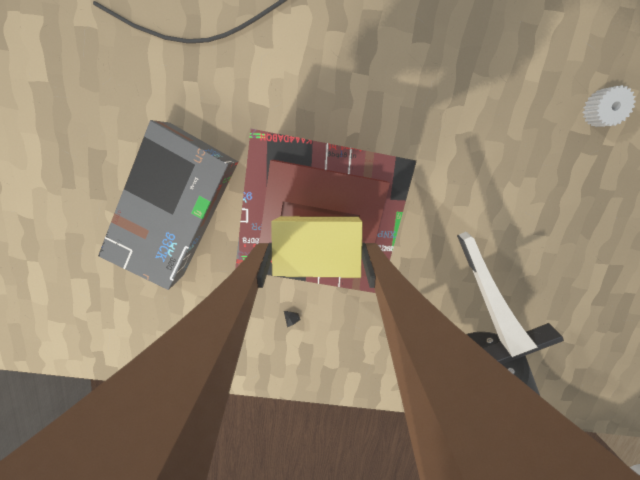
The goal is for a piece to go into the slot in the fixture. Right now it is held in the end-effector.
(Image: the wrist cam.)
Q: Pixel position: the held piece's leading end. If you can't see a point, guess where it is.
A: [319, 241]
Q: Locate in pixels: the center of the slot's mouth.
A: [317, 232]
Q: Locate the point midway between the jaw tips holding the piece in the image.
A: [317, 247]
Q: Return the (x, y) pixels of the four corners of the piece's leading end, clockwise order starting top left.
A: [280, 216], [358, 217], [357, 265], [281, 264]
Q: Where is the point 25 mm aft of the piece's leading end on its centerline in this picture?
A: [316, 249]
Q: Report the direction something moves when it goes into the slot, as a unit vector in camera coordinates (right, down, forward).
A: [0.00, -0.30, 0.95]
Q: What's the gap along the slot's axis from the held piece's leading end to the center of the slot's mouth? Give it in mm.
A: 16 mm
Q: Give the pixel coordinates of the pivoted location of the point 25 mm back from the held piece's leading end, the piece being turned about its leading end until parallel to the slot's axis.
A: [319, 255]
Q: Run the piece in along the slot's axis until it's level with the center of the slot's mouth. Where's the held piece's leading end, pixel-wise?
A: [319, 233]
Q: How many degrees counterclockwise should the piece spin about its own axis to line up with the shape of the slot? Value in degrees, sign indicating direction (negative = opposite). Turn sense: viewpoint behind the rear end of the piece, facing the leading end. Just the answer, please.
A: -10
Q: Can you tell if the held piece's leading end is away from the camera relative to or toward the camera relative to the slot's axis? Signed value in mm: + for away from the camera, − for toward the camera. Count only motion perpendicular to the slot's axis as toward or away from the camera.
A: 1
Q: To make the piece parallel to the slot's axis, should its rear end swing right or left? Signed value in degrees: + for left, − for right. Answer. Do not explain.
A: -3
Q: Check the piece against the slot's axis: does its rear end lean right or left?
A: left
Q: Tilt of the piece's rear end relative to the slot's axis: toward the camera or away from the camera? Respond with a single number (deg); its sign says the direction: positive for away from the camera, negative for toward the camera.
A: -8
